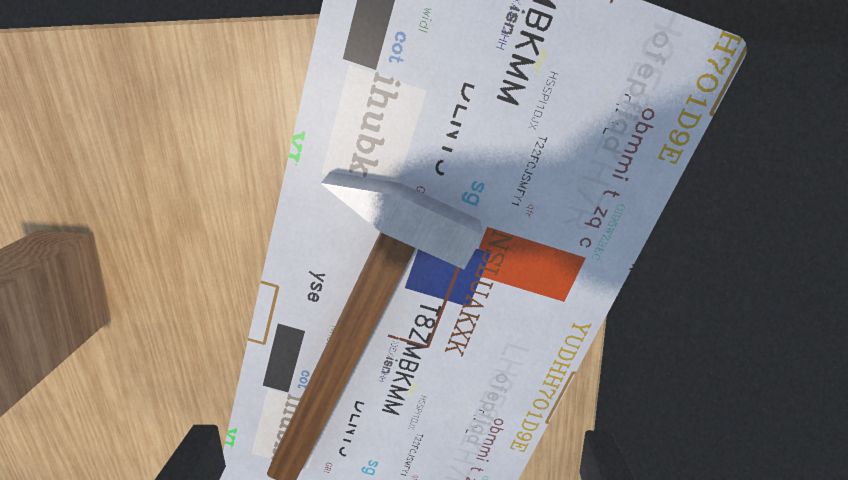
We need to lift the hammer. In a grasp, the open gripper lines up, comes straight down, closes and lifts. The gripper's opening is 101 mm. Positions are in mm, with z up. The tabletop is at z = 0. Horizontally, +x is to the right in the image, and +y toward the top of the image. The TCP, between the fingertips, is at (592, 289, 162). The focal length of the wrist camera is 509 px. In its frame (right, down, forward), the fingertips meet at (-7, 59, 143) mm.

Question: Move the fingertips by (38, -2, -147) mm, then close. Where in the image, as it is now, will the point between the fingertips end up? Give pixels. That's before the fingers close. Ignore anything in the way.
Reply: (488, 249)

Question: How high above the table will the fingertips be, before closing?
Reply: 15 mm

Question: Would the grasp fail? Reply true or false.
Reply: true

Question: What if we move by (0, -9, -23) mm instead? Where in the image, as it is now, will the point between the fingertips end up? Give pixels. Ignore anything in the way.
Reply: (405, 418)

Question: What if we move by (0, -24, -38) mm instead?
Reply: (408, 422)
